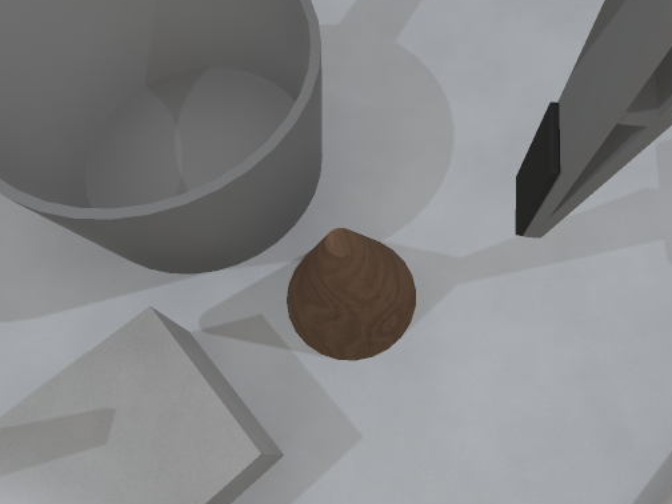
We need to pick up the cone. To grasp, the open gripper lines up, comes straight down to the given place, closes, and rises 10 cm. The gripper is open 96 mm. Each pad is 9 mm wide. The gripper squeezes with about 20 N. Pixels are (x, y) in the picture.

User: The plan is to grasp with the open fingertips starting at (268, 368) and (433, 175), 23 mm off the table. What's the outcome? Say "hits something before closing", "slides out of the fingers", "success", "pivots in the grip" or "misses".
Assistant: success
